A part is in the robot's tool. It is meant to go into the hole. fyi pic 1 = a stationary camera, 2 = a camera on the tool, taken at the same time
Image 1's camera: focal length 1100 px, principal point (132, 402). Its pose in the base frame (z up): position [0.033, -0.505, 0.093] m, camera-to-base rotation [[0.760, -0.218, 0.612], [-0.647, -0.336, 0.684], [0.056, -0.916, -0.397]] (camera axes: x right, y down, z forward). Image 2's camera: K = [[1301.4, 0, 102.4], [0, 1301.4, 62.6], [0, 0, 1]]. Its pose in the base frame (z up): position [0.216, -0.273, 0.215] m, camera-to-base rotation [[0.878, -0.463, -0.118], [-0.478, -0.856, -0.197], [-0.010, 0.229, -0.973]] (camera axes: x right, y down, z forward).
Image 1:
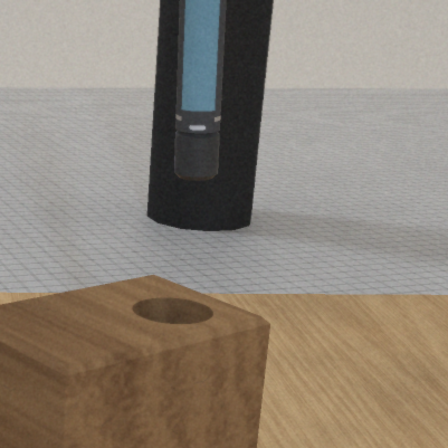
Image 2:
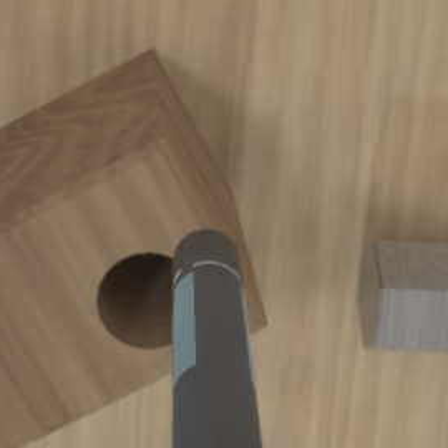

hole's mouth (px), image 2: (148, 301)
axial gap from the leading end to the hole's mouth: 23.8 mm
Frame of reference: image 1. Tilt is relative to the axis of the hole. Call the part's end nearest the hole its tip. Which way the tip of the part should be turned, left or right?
It should be turned to the left.
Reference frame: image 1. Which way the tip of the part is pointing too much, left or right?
It points too much to the right.
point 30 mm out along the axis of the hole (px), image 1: (183, 163)
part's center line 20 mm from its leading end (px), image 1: (199, 78)
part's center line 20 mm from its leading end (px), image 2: (210, 320)
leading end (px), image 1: (195, 176)
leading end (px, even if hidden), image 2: (206, 257)
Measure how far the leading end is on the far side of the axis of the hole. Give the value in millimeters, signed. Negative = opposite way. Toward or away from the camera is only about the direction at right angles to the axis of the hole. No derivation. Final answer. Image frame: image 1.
+18.4
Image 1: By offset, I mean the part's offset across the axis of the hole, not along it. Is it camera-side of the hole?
No.
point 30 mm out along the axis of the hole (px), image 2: (153, 390)
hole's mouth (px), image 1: (172, 310)
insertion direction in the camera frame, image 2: [0.01, -0.23, 0.97]
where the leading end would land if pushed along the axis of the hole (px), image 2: (196, 200)
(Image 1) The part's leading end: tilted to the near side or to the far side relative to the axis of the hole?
far side
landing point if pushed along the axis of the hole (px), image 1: (187, 284)
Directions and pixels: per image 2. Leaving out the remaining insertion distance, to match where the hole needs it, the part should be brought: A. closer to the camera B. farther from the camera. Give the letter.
B
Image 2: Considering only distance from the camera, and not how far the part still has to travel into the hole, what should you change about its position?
Move it farther from the camera
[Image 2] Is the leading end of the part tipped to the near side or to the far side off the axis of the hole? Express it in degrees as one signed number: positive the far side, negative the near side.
-0.9
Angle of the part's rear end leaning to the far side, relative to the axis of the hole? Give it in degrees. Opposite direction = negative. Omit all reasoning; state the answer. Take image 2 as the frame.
+0.9
